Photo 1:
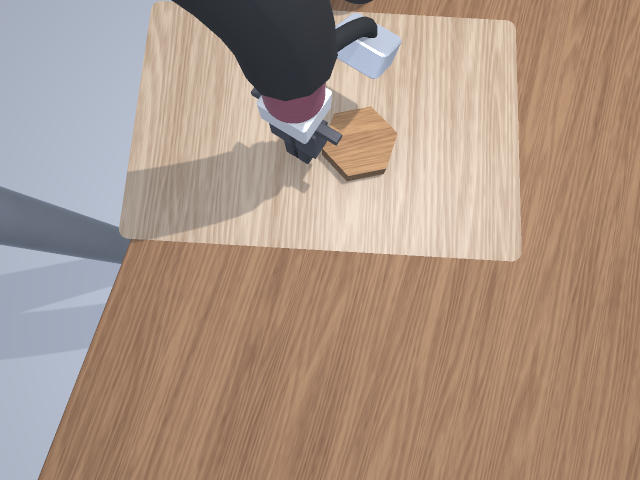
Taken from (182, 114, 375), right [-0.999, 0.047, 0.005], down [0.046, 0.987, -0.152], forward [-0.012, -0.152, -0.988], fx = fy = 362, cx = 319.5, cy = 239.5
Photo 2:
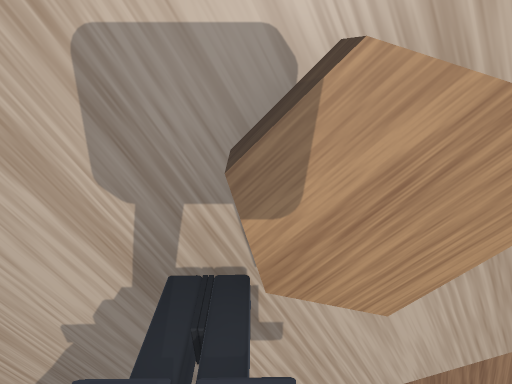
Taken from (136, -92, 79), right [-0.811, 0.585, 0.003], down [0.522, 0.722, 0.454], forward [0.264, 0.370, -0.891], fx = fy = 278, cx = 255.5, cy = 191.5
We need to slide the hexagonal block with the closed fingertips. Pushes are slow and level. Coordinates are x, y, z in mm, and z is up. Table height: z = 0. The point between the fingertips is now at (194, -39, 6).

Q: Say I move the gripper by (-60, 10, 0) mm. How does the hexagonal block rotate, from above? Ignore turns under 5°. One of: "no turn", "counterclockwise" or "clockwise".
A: counterclockwise
